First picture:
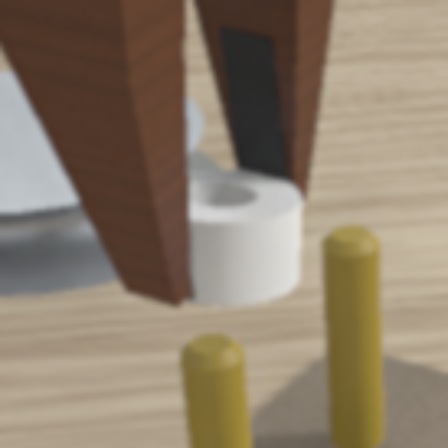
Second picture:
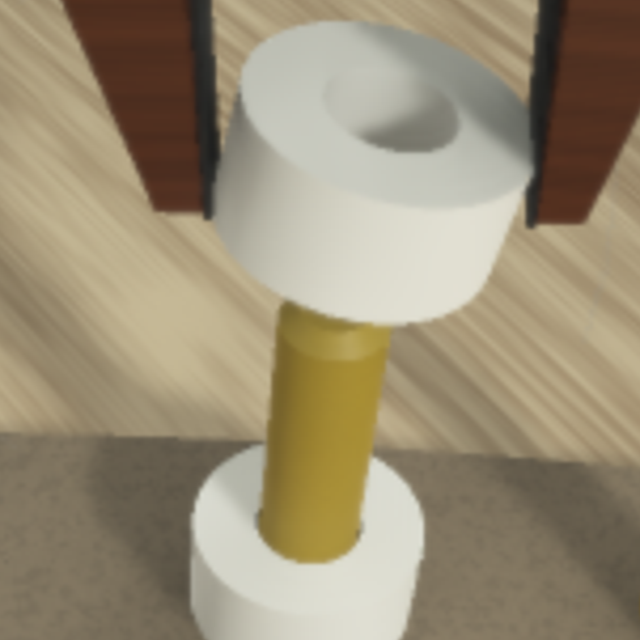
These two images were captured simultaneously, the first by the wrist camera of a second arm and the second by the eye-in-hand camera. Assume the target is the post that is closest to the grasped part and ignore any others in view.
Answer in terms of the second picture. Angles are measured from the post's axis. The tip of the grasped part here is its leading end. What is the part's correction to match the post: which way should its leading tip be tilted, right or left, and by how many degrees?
Right, 8.2 degrees

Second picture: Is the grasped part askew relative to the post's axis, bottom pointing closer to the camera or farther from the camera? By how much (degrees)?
0.0°

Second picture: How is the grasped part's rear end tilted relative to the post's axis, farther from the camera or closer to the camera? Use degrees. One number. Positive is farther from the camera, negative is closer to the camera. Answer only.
0.0

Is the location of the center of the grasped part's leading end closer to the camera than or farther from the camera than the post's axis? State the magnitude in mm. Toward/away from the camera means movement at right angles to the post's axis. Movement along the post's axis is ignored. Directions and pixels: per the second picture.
Closer, 3 mm

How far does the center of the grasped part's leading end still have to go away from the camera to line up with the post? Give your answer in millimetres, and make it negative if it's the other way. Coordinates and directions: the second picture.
3
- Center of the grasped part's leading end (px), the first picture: (220, 277)
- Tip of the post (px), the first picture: (210, 343)
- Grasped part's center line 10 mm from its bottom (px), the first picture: (221, 211)
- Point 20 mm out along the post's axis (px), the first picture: (199, 221)
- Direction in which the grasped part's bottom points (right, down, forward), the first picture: [-0.05, 0.85, 0.52]
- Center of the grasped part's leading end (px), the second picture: (352, 225)
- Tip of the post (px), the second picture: (336, 306)
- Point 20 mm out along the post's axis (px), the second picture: (359, 124)
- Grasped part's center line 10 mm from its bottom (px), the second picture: (384, 132)
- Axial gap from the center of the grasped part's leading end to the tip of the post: 12 mm
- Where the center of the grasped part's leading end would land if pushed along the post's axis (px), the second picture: (339, 328)
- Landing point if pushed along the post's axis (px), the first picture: (226, 347)

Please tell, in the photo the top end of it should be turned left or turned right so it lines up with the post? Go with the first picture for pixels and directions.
left

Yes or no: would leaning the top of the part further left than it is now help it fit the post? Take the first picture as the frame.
yes
